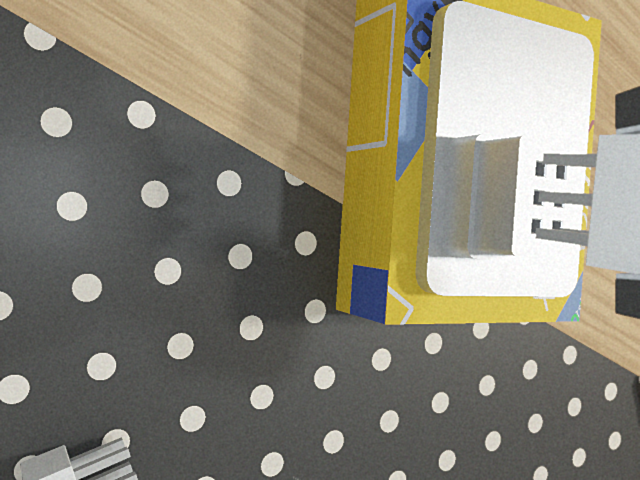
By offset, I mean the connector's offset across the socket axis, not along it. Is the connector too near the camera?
Yes

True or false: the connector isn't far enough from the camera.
True

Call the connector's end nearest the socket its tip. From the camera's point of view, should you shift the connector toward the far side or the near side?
The far side

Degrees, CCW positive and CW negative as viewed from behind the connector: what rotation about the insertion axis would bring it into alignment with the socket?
-3°

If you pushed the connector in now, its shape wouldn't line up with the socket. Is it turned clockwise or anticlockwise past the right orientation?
It's turned anticlockwise past it.

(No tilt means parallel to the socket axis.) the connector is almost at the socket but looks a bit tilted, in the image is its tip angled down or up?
its tip is angled up.

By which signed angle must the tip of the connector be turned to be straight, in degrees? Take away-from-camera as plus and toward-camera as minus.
+4°
